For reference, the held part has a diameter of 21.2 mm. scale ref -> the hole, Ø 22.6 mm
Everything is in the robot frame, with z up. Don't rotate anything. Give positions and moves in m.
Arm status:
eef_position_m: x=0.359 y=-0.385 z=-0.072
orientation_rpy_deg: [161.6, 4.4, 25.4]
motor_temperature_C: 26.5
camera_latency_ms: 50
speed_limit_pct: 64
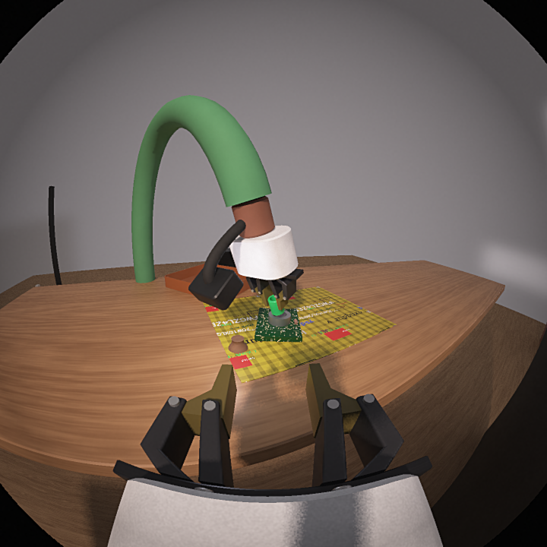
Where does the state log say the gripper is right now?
x=0.359 y=-0.385 z=-0.072
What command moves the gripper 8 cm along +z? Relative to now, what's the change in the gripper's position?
x=0.000 y=0.000 z=0.080
